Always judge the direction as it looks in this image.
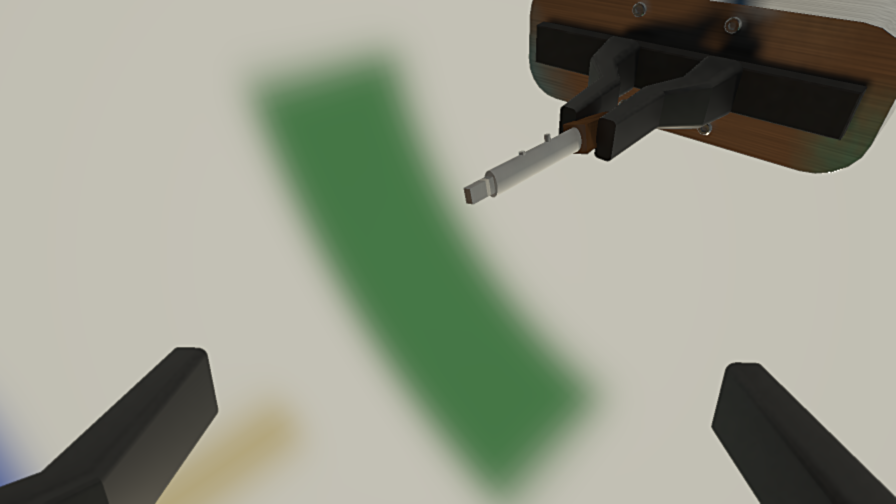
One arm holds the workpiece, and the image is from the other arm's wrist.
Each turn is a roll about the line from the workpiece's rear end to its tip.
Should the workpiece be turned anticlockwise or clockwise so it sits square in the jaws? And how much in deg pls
16 degrees clockwise
